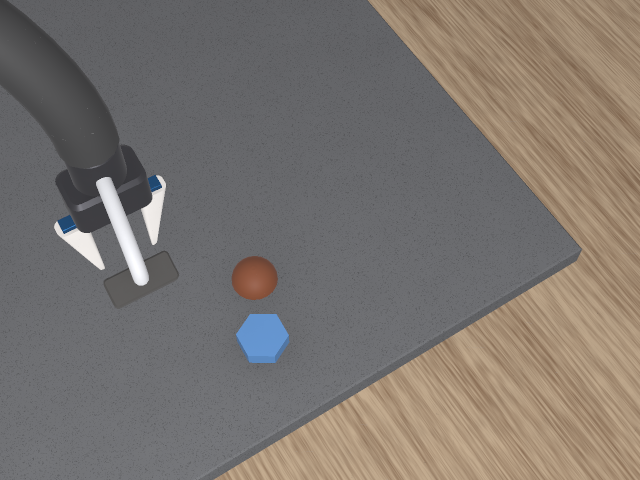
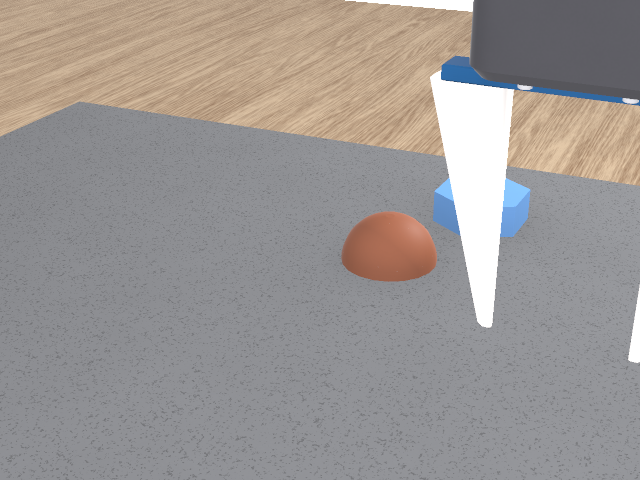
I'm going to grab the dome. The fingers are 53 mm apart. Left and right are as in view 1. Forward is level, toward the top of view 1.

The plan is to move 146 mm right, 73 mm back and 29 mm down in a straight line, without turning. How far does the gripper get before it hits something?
About 91 mm
